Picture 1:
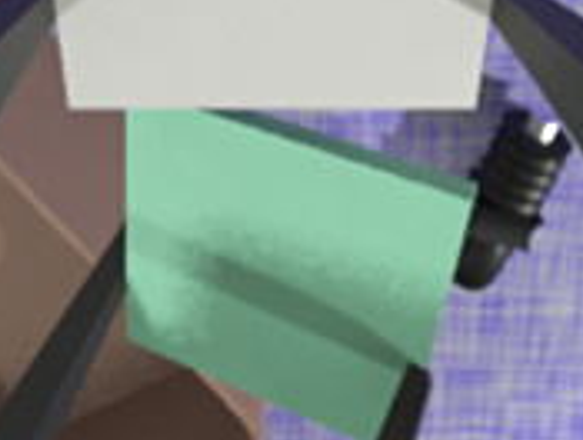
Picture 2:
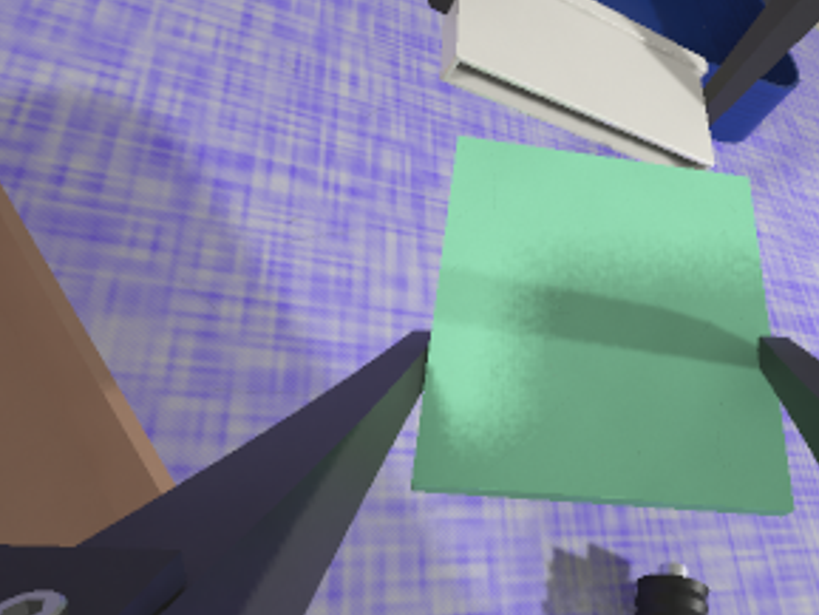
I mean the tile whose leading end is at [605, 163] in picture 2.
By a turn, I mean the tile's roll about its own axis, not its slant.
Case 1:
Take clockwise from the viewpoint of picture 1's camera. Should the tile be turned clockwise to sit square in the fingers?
Yes
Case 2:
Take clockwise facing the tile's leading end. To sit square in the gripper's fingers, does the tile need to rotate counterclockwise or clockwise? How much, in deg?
Clockwise, 11 deg
